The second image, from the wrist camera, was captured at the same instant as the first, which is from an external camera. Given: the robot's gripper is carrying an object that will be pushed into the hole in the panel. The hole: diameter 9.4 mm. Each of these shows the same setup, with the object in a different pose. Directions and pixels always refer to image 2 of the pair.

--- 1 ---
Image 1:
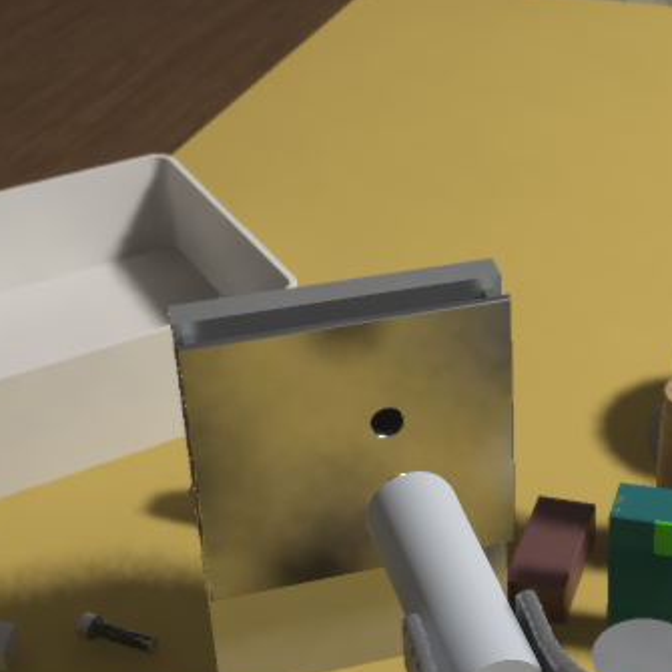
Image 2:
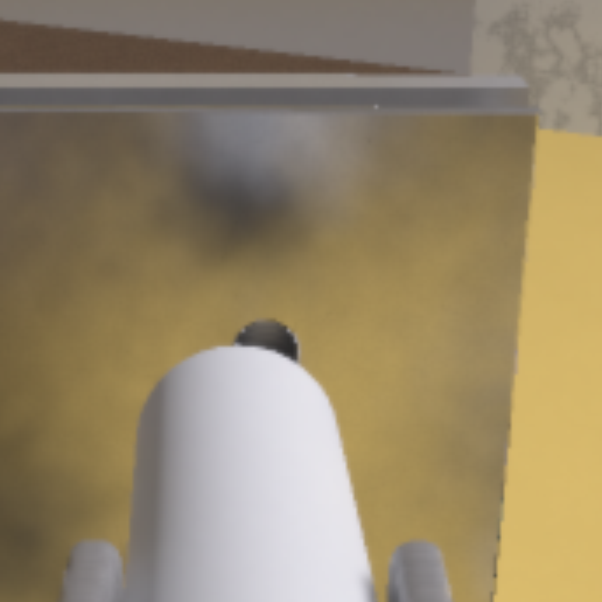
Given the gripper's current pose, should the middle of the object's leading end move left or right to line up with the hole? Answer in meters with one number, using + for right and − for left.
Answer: 0.004
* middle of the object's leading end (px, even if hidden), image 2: (234, 411)
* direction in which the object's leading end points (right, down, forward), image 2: [-0.03, -0.44, 0.90]

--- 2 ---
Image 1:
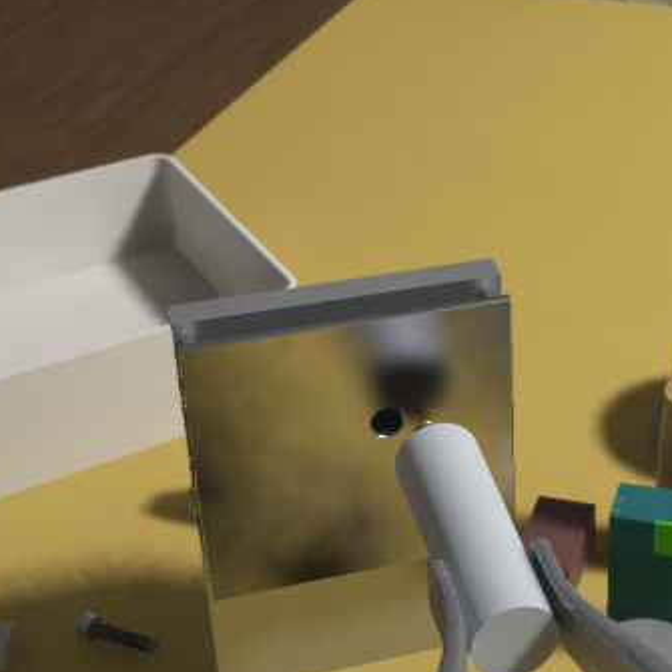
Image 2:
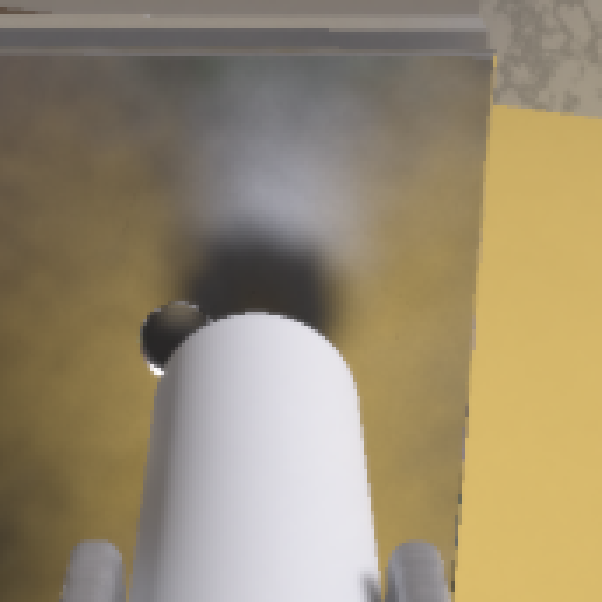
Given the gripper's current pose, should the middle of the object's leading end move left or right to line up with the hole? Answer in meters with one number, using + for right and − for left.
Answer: -0.010
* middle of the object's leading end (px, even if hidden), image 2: (256, 372)
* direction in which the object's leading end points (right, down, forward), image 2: [0.01, -0.51, 0.86]
